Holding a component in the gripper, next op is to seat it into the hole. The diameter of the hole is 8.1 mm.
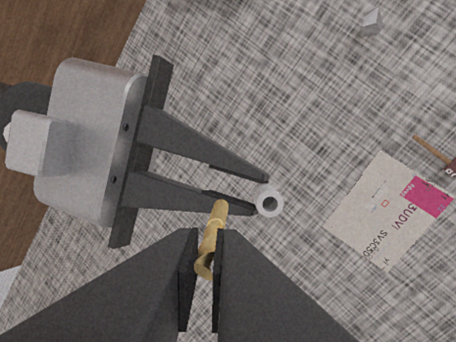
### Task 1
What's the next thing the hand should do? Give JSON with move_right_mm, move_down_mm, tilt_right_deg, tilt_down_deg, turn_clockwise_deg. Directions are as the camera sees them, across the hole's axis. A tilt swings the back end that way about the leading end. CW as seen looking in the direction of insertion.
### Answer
{"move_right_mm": 24.9, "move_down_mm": 0.5, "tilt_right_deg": 2, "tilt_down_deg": -5, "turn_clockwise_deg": 0}
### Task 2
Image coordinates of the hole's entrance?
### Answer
[270, 204]
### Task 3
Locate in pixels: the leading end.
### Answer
[221, 206]
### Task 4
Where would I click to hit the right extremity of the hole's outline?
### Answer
[278, 204]
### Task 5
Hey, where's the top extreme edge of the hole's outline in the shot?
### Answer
[270, 196]
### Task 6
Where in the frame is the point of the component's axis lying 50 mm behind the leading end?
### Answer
[212, 239]
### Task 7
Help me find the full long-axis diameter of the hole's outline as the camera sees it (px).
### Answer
16 px
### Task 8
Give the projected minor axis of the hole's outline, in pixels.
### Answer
15 px
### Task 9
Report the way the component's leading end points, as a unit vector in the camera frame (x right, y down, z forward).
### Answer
[0.09, -0.25, 0.97]
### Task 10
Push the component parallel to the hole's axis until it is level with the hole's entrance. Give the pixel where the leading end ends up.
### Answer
[221, 202]
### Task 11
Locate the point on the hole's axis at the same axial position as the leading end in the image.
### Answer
[272, 207]
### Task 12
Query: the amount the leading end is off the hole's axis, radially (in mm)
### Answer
24.9 mm
